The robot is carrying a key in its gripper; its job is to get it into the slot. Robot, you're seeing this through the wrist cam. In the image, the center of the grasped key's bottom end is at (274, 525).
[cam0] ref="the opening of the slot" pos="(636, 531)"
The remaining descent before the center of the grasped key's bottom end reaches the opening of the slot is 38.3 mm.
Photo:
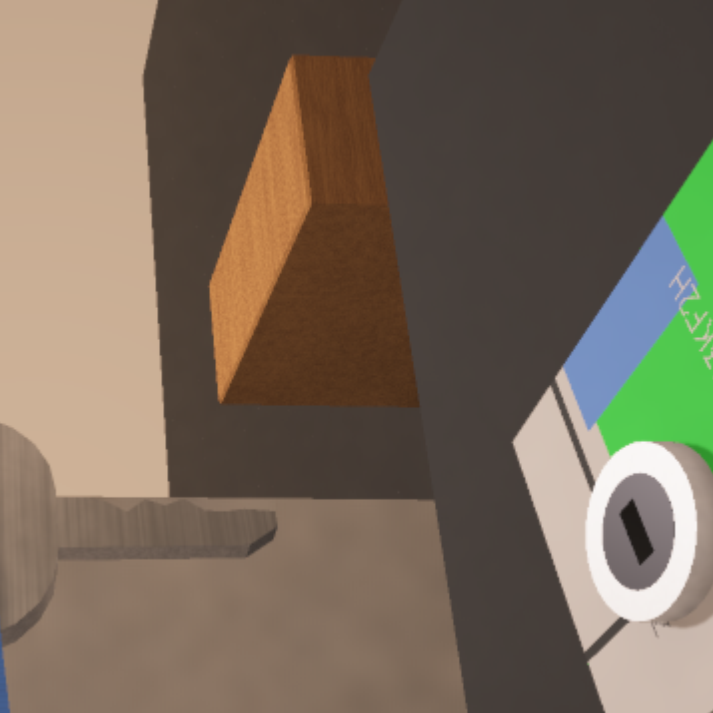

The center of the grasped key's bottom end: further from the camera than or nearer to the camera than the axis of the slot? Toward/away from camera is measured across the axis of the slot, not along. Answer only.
nearer

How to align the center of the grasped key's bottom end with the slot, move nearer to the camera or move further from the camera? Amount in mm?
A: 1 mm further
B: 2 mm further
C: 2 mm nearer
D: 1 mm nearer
B

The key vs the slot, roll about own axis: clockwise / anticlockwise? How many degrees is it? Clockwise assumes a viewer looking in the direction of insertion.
anticlockwise, 1°

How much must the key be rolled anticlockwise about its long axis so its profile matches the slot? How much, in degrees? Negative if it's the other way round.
-1

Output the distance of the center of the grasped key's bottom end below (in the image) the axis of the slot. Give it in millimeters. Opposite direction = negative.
0

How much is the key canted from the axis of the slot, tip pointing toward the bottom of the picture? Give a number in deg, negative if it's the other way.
-1

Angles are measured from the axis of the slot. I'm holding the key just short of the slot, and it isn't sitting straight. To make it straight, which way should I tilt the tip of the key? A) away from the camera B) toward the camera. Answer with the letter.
A

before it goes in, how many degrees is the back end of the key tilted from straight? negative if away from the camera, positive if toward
-2°
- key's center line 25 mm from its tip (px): (19, 528)
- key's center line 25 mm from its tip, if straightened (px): (19, 523)
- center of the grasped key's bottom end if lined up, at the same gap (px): (267, 528)
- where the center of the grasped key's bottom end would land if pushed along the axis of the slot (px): (651, 528)
